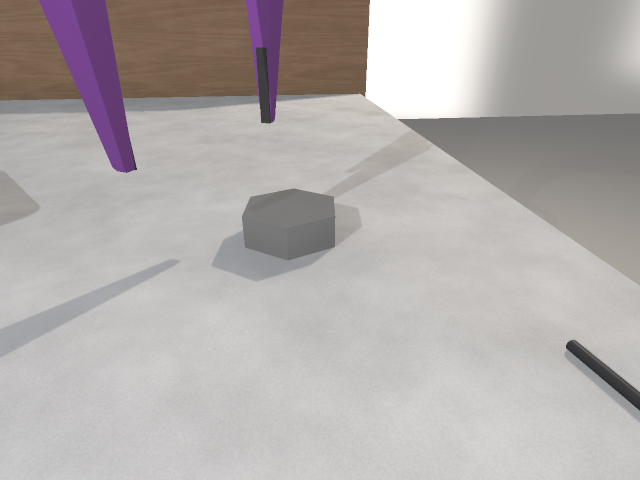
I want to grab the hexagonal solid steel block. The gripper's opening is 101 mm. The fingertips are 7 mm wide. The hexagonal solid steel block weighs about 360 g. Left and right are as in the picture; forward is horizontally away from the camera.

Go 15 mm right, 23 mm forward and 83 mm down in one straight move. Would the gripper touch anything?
Yes
